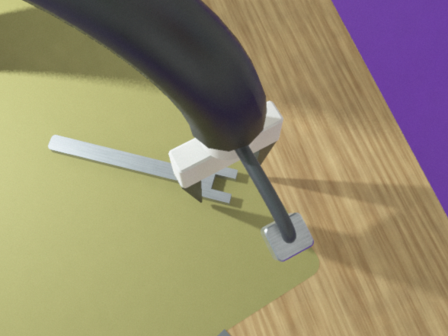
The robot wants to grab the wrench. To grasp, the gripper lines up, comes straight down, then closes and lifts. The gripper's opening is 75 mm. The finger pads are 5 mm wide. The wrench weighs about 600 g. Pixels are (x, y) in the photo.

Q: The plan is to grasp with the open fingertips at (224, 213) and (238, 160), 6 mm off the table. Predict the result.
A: It swings in the fingers, since they grip too far from its center of mass.
